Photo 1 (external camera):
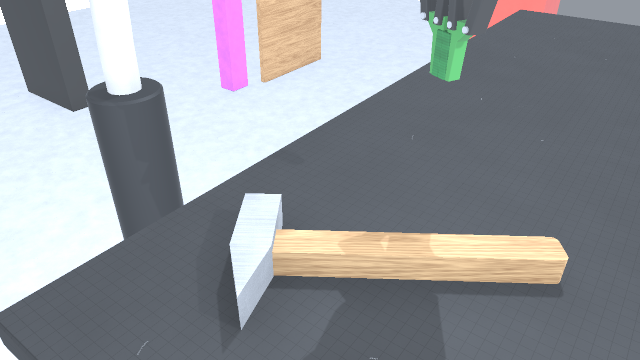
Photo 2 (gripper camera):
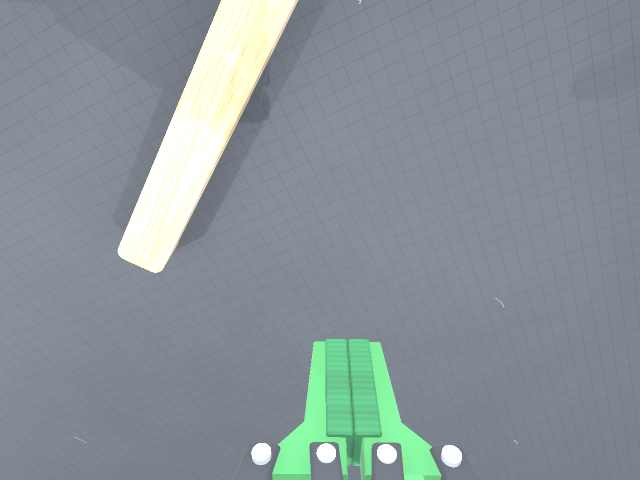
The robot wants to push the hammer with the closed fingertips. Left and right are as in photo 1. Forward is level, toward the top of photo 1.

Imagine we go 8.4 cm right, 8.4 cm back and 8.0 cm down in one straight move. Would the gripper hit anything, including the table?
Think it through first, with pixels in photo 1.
Path of the gripper's tip: (444, 75) to (578, 231)
Height above the table: 11.6 cm to 3.6 cm
Nothing is in the way.
Answer: No.
